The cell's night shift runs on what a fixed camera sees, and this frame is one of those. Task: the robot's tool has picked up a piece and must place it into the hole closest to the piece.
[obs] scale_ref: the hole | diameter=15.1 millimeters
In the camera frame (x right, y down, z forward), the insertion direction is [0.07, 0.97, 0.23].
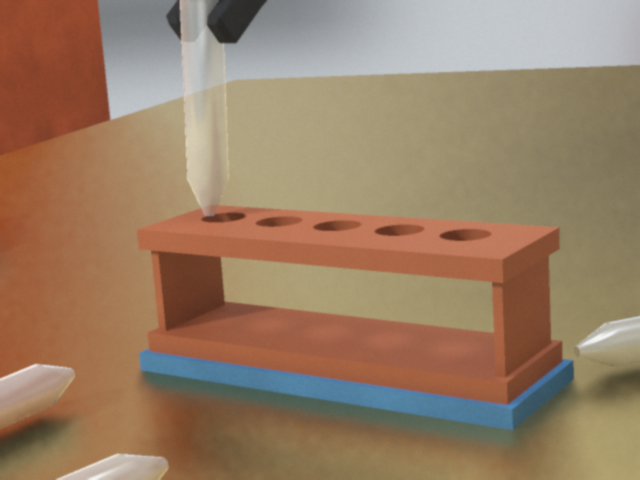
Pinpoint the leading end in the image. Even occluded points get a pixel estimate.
(209, 215)

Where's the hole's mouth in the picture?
(223, 217)

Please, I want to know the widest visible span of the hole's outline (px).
46

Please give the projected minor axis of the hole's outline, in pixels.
9

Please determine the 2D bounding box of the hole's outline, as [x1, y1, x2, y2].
[201, 212, 246, 222]

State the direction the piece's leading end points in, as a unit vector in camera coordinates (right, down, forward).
[0.02, 0.98, 0.22]

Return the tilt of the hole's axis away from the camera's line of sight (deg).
78.3

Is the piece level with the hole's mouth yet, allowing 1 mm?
Yes

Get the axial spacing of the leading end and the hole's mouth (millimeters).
0.7

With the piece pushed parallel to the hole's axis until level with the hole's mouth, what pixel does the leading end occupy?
(210, 217)

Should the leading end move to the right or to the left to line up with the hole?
Right

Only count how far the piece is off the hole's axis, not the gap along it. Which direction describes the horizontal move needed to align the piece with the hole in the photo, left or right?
Right

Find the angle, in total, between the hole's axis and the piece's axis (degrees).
2.8
